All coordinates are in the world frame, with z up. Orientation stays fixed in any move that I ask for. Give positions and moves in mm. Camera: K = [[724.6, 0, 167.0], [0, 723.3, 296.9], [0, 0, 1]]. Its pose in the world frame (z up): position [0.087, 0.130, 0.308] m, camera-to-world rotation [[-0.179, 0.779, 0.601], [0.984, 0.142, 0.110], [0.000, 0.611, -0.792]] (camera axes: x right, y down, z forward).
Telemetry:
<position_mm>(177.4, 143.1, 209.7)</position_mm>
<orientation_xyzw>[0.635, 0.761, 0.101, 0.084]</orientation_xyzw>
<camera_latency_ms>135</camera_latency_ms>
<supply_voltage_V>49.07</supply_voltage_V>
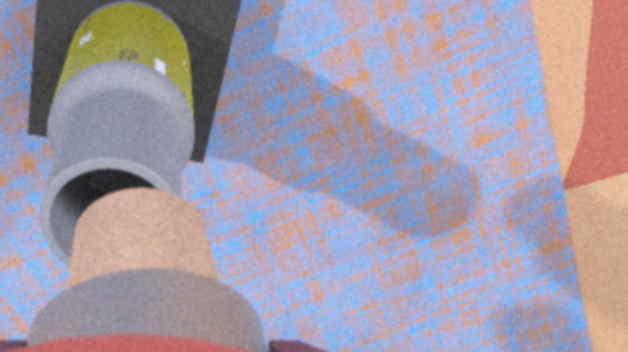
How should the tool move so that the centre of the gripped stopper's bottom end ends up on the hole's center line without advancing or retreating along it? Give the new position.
(194.7, 137.2, 209.7)

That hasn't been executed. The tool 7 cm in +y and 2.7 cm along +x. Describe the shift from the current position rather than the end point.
(27.0, 70.0, 0.0)
